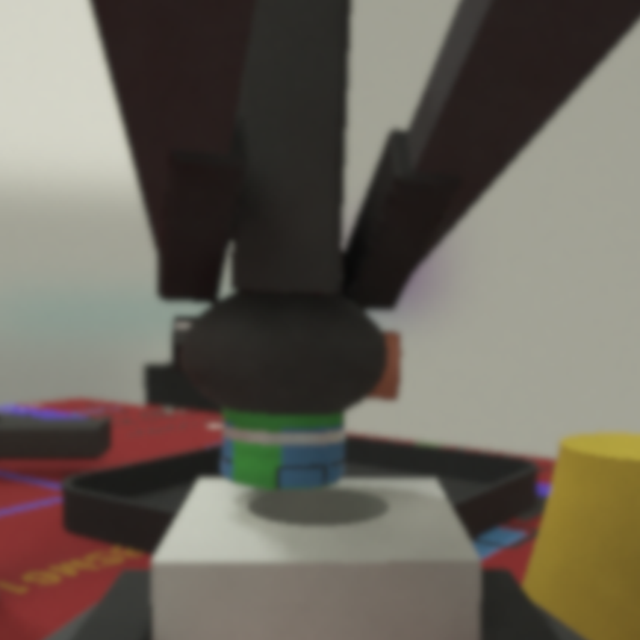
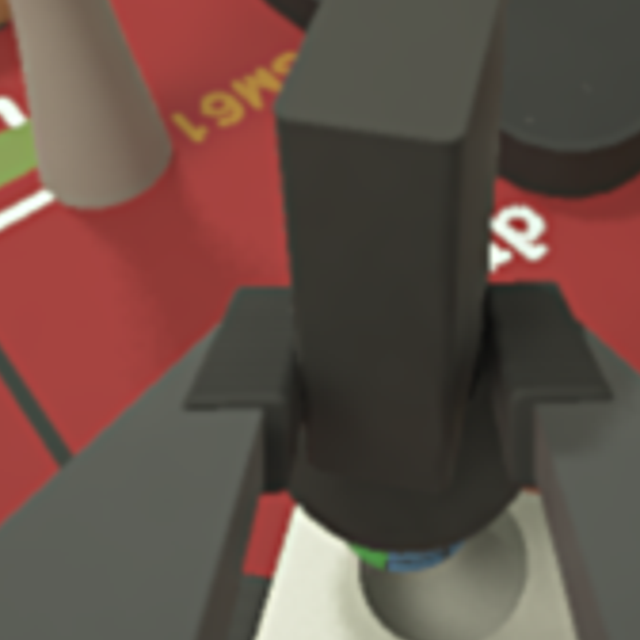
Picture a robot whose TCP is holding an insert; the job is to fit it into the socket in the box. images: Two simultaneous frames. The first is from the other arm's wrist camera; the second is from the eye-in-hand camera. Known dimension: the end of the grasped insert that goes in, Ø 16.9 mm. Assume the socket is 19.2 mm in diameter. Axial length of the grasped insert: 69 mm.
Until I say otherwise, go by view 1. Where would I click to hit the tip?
[282, 478]
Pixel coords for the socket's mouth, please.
[318, 505]
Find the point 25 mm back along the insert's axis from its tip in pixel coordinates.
[288, 298]
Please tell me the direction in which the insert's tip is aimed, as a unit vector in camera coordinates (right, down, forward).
[-0.04, 1.00, 0.07]
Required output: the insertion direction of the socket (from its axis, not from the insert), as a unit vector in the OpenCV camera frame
[-0.01, 0.99, 0.12]
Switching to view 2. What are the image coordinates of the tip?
[405, 502]
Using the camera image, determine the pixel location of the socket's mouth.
[442, 559]
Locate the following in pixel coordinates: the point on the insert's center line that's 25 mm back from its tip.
[404, 368]
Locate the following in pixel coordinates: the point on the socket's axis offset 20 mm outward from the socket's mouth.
[438, 467]
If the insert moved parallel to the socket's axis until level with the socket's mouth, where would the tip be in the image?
[406, 514]
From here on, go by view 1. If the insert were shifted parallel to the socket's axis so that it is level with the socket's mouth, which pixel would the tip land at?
[282, 497]
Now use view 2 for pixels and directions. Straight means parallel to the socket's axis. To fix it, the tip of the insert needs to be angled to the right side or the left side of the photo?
It needs to be angled to the right side.
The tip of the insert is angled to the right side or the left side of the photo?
It is angled to the left side.
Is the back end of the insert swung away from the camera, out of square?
Yes
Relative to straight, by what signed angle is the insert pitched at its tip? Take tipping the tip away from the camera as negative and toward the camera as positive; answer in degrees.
+3°
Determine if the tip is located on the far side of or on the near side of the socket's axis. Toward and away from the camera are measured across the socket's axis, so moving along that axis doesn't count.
Far side
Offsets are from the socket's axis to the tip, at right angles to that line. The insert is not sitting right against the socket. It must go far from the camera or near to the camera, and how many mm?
Near to the camera, by 5.5 mm.
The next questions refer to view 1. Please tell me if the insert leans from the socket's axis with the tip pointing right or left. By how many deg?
2° left
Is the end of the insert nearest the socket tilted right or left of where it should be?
left
